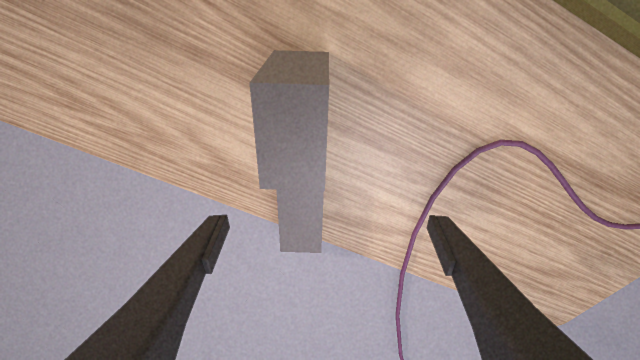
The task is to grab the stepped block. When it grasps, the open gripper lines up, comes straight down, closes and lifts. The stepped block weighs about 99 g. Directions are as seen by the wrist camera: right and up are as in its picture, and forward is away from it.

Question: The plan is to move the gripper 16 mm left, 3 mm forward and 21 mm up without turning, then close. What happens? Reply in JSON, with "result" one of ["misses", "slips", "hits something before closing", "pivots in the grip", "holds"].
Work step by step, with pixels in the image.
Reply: Open fingertips: [195, 173] and [389, 173]
Their height above the table: 50 mm
Way in: clear.
The fingers overlap it by 8 mm from their tips.
Width at the pads: 27 mm
Once gripped, the pads press on it head-on.
Weight: about 99 g
Center of mass: [298, 149], 2 mm horizontally from the middle of where it's gripped
The pads can hold that.
Answer: {"result": "holds"}

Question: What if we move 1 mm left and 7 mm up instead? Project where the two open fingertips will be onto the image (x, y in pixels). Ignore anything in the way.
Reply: [225, 204] and [424, 205]

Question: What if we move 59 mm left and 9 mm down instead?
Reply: [92, 240] and [289, 241]

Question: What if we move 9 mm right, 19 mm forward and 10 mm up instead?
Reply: [258, 195] and [433, 195]

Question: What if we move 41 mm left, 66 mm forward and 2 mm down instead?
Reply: [195, 209] and [327, 210]

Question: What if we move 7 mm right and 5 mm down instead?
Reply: [244, 232] and [443, 233]

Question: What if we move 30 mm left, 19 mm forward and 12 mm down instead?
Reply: [179, 239] and [352, 240]

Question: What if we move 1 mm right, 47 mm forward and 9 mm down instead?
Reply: [254, 225] and [401, 225]
